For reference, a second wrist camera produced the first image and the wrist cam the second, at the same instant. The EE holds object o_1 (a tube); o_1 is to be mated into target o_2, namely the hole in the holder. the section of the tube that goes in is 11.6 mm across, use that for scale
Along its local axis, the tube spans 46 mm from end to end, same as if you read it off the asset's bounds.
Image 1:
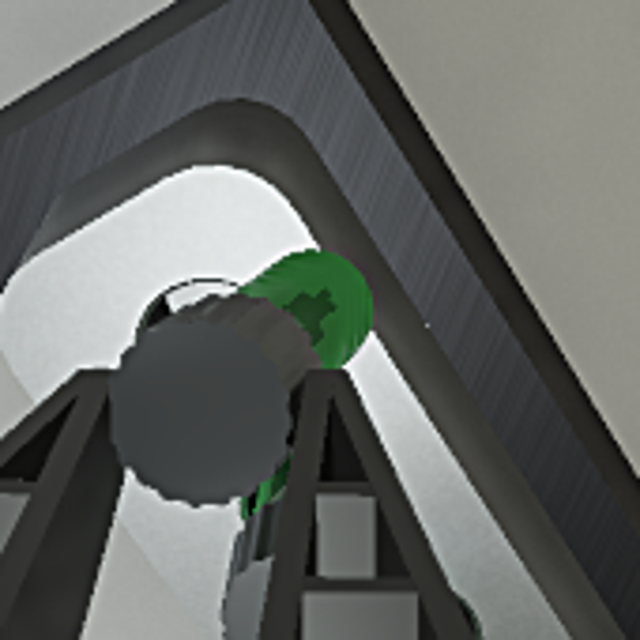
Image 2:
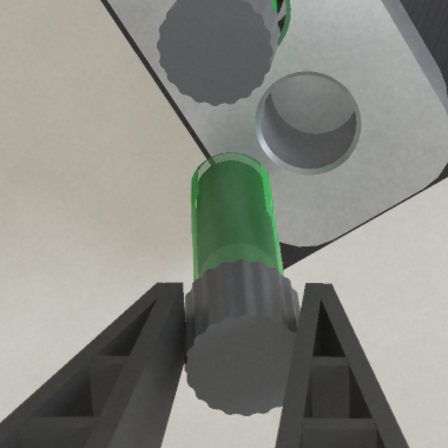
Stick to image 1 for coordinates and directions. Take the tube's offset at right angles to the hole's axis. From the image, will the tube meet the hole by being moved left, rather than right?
Yes
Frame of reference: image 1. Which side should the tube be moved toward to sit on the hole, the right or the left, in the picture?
left
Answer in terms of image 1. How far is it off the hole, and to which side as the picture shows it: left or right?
9.0 mm to the right
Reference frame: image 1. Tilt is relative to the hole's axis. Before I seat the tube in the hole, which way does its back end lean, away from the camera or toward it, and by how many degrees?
Toward the camera, by 8 degrees.
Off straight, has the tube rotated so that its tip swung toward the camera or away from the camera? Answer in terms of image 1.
Away from the camera
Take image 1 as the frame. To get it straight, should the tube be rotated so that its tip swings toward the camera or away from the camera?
Toward the camera
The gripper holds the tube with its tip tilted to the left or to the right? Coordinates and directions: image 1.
The tip is tilted to the right.
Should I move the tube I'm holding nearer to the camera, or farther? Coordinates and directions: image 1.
I should move it farther.
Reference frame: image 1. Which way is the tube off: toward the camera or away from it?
Toward the camera, 9.5 mm.
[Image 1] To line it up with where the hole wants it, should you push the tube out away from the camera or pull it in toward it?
Push out
